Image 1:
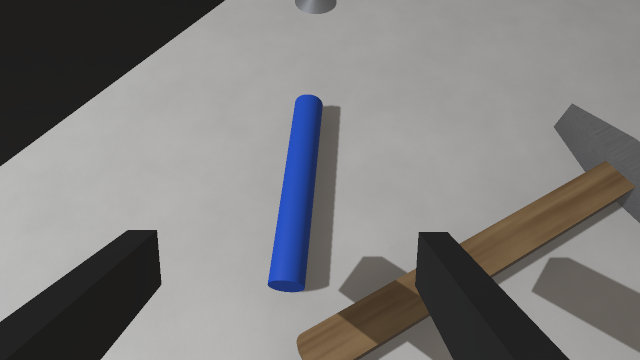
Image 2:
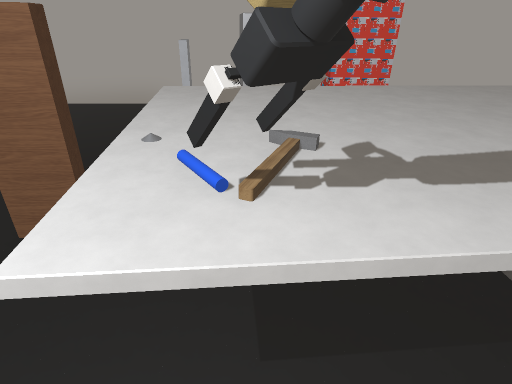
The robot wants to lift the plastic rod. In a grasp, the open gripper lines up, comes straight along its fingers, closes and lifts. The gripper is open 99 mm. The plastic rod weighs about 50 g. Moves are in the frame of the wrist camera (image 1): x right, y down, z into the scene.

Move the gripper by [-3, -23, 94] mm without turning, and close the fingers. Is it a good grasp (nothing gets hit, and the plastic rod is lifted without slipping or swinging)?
No

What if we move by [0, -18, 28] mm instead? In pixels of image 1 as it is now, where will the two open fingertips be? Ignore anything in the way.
[185, 205] and [400, 207]

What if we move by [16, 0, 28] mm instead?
[221, 244] and [436, 245]

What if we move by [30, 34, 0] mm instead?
[238, 344] and [493, 345]
